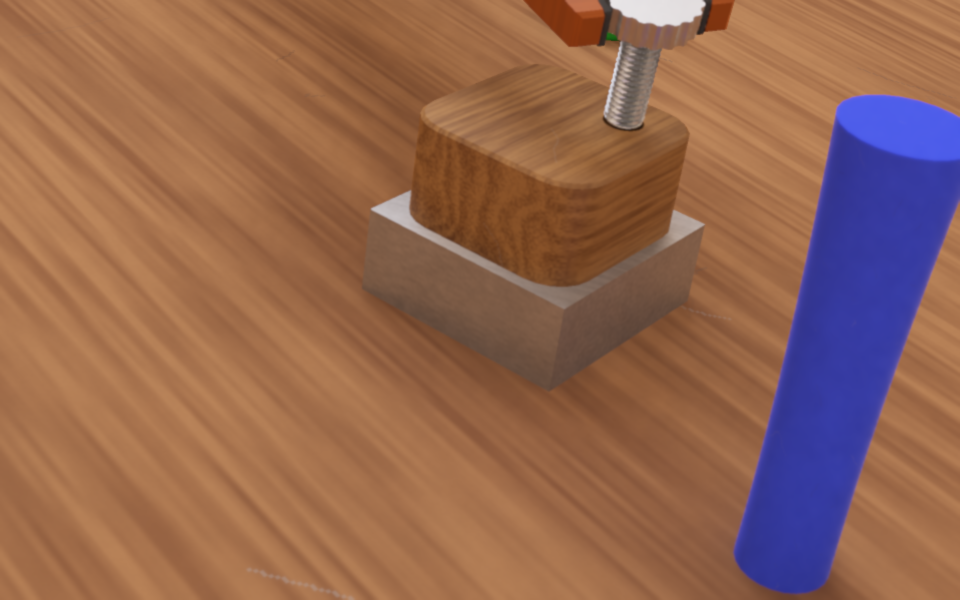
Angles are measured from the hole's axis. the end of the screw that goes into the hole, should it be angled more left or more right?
right
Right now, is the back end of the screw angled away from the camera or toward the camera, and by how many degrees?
Toward the camera, 12.8 degrees
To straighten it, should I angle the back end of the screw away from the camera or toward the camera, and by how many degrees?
Away from the camera, 12.8 degrees
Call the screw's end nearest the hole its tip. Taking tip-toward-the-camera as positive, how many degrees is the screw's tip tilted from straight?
-12.8 degrees
